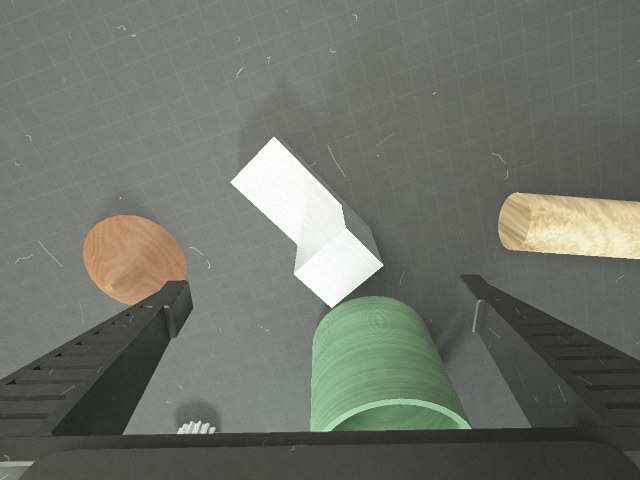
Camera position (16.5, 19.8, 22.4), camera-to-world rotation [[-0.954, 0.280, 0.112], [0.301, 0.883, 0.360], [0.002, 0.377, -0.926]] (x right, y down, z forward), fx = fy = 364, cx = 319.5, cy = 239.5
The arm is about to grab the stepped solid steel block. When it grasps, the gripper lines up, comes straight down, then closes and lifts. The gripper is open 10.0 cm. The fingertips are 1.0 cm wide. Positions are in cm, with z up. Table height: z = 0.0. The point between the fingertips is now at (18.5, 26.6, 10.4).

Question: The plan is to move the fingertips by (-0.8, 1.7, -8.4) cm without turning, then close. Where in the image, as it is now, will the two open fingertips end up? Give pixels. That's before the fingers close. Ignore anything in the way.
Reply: (260, 242) and (425, 239)

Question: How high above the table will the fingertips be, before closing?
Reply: 2.0 cm

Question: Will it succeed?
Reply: Yes
